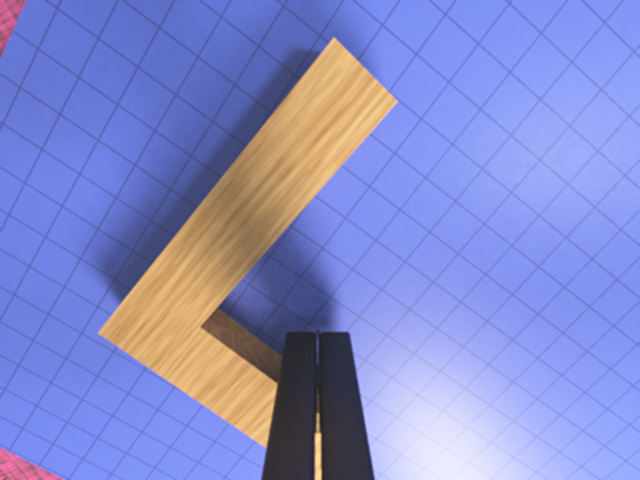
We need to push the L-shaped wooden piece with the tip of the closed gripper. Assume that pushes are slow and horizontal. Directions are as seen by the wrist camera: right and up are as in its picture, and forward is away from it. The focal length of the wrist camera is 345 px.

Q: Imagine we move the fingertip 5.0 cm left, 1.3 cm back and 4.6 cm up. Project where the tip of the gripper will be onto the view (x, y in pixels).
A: (191, 244)

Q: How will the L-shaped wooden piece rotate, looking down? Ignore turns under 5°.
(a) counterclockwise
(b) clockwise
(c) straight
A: c
